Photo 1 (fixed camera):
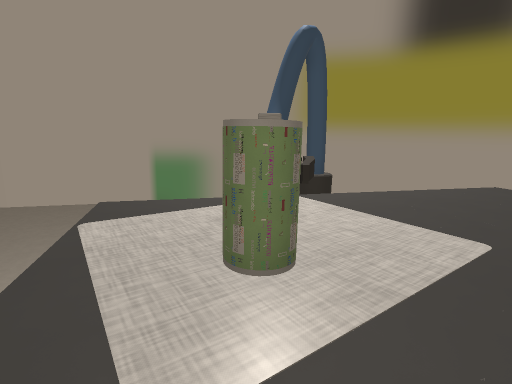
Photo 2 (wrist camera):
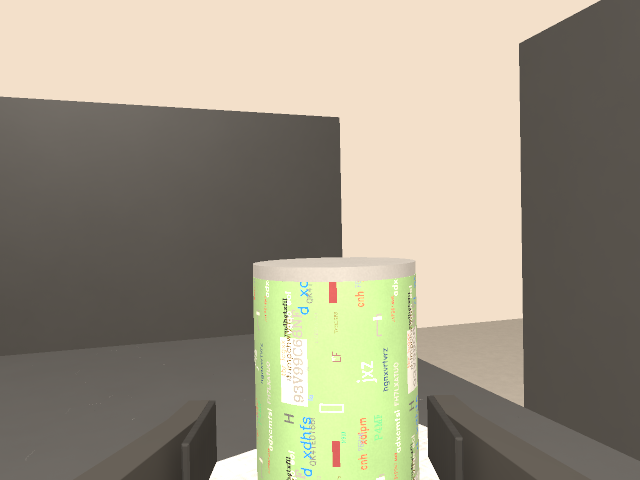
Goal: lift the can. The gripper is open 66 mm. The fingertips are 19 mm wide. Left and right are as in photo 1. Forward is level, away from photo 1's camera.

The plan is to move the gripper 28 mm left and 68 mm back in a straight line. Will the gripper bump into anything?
Yes.
